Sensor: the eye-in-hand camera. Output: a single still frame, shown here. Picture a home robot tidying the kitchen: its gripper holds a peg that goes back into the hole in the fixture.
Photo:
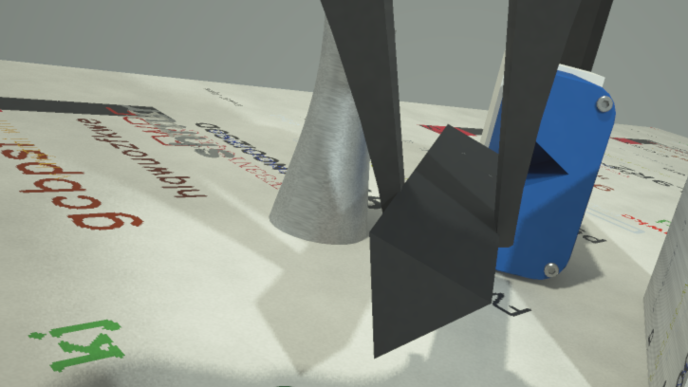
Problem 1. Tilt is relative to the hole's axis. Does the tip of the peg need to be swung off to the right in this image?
No.

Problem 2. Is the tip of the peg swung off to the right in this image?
Yes.

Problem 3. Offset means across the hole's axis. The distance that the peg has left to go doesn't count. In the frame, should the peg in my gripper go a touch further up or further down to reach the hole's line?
down

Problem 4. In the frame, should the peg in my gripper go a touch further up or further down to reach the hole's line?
down

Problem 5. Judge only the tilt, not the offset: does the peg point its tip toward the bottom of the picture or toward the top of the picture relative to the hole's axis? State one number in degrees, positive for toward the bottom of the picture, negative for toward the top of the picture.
0

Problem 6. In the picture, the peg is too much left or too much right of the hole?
Too much left

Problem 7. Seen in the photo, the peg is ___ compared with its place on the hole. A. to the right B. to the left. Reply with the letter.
B

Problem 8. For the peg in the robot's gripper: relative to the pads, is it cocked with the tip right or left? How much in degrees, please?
right, 6 degrees

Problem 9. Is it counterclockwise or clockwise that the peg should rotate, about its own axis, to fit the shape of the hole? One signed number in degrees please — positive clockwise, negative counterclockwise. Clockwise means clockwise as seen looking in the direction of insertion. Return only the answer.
14

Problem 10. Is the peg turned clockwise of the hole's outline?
No.
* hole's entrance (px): (532, 165)
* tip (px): (468, 159)
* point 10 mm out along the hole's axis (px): (535, 171)
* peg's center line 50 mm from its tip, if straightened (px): (472, 202)
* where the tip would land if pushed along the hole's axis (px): (467, 147)
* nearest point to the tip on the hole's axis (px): (539, 178)
